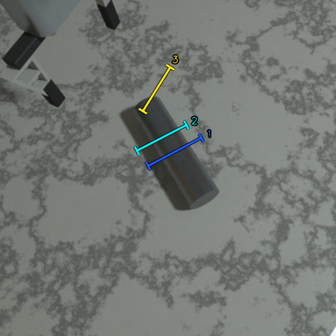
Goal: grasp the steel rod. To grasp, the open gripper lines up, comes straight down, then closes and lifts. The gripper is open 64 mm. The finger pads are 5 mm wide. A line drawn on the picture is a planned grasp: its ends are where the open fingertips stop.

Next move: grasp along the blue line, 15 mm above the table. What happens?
It's held firmly, and lifts cleanly.
